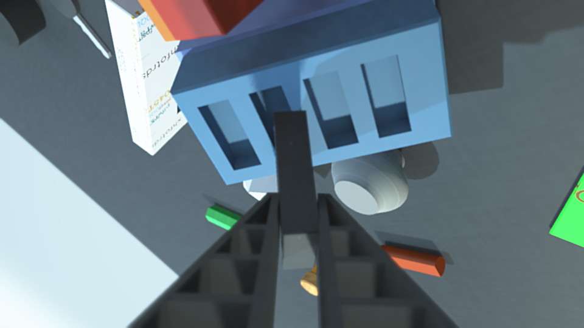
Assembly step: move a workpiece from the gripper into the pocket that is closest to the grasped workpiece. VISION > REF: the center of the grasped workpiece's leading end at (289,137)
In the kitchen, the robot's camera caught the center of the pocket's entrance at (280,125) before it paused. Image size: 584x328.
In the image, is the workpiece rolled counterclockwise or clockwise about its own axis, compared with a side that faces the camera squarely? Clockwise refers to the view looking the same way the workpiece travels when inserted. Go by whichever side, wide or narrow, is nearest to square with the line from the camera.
clockwise

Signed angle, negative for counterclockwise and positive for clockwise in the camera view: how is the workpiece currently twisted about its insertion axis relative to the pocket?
18°

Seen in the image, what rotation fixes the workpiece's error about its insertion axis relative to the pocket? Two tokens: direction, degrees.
anticlockwise 18

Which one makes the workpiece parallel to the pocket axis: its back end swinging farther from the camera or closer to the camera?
closer

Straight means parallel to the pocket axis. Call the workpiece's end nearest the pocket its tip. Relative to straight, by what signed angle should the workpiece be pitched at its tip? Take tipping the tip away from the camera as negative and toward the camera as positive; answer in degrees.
-15°

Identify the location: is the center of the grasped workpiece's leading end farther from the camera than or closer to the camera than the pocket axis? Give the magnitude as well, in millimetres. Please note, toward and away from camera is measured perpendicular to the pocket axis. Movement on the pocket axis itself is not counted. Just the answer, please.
farther, 1 mm

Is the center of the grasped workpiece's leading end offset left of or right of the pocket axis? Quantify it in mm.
right, 3 mm

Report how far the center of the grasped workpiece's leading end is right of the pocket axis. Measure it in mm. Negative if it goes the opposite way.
3

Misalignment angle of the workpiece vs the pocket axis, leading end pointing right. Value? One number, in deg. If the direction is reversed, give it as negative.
-7

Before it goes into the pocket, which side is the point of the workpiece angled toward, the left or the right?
It's angled toward the left.
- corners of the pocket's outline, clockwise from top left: (248,93), (281,85), (309,154), (279,160)
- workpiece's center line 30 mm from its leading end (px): (297,226)
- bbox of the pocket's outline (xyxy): [248, 85, 309, 160]
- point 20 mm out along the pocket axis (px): (277,169)
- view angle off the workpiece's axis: 56°
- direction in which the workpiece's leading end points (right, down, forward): [-0.08, -0.86, 0.51]
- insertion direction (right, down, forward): [0.03, -0.69, 0.72]
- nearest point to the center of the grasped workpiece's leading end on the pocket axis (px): (279,134)
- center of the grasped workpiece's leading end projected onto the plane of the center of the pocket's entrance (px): (289,129)
